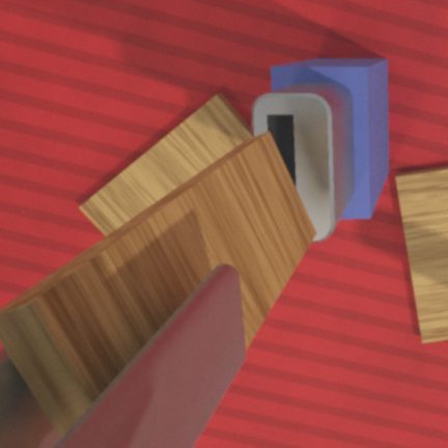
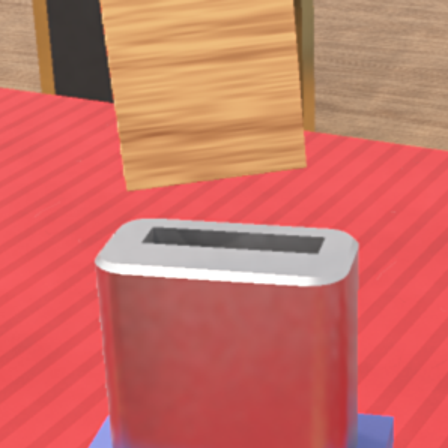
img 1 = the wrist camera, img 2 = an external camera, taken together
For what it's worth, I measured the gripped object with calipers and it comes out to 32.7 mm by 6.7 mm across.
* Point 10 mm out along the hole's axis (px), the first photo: (273, 176)

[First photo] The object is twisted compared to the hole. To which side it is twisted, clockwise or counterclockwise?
Counterclockwise

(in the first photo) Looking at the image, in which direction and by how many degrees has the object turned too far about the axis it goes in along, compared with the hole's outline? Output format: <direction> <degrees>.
counterclockwise 21.0
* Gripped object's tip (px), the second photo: (215, 174)
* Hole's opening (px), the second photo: (233, 240)

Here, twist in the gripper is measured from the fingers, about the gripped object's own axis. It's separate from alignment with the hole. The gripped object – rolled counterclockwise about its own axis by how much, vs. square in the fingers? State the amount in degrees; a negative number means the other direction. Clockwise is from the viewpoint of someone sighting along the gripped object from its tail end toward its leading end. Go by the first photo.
+21.1

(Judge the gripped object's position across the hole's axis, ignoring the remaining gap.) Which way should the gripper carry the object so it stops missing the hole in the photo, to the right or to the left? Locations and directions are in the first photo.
It should carry it to the left.

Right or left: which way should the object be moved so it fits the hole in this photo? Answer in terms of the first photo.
left
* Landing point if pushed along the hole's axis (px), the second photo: (218, 247)

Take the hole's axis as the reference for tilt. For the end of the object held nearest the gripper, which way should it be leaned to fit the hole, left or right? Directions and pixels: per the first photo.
right

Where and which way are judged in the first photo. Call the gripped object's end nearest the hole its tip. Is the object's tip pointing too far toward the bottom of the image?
No

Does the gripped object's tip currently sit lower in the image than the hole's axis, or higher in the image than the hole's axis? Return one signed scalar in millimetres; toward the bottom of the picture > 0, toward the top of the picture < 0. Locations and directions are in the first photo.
+2

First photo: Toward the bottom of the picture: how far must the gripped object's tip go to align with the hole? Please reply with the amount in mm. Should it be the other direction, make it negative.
-2
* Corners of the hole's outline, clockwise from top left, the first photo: (266, 114), (293, 114), (297, 222), (271, 222)
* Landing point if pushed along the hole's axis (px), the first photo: (295, 175)
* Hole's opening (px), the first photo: (282, 169)
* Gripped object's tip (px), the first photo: (283, 187)
